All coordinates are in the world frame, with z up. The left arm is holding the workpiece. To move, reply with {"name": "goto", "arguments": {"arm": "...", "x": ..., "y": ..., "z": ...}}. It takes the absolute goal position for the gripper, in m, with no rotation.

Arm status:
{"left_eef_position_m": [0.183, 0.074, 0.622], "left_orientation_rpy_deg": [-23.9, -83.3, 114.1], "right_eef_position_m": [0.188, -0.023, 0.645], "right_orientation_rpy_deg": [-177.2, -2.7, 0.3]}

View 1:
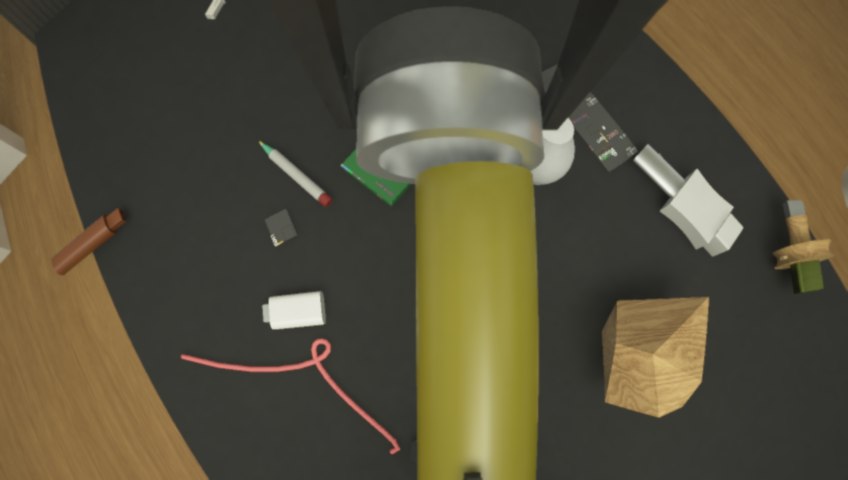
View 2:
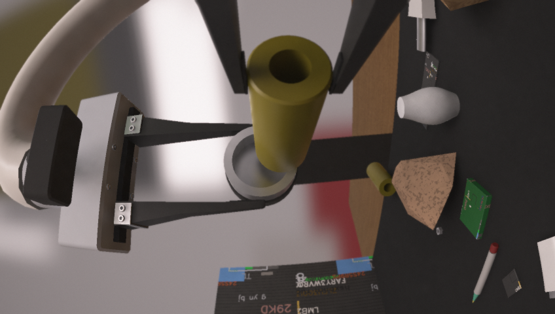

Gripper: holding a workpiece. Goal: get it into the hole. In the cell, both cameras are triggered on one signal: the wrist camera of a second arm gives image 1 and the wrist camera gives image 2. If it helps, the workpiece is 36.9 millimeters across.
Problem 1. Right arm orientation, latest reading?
[-177.2, -2.7, 0.3]
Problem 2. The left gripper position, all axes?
[0.183, 0.074, 0.622]
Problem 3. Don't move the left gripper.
{"name": "goto", "arguments": {"arm": "left", "x": 0.183, "y": 0.074, "z": 0.622}}
